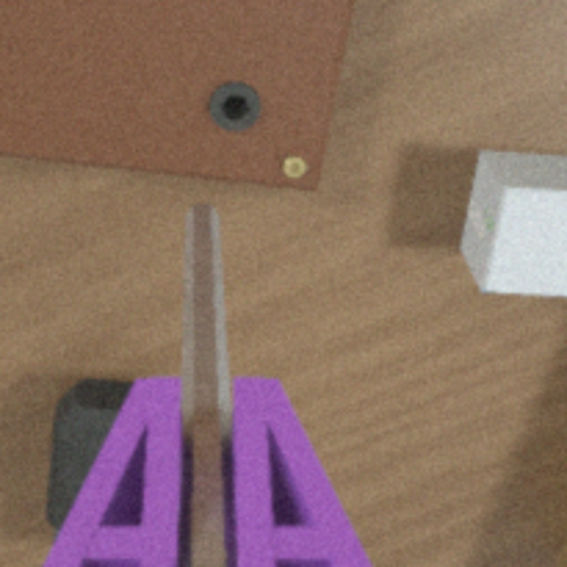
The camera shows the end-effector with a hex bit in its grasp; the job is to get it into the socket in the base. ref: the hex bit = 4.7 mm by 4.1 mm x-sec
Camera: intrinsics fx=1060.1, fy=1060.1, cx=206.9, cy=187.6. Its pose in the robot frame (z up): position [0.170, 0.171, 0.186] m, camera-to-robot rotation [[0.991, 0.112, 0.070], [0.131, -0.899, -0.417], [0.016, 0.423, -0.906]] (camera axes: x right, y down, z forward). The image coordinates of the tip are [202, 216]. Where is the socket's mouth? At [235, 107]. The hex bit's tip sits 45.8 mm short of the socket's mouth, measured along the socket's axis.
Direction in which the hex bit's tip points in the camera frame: [-0.01, -0.34, 0.94]
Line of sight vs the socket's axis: 21°
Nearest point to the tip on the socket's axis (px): [248, 224]
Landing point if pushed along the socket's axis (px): [199, 100]
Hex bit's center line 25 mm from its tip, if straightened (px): [204, 312]

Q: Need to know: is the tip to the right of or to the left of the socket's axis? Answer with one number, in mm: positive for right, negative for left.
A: -6.3

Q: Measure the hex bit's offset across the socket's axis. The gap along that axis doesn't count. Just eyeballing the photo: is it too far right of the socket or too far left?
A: It's too far left.

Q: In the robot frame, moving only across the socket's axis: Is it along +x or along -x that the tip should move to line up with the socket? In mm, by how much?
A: +x, 6.5 mm

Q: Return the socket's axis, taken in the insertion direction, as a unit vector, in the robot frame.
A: [0.00, 0.00, -1.00]

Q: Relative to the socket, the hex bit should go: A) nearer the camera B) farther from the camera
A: B

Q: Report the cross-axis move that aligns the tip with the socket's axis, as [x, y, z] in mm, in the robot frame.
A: [6.5, -0.5, 0.0]

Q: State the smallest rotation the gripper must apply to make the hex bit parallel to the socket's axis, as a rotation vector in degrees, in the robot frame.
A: [5, 1, 0]

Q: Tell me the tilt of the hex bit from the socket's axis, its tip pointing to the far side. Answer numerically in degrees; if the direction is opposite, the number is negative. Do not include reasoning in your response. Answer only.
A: 5
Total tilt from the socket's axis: 5°
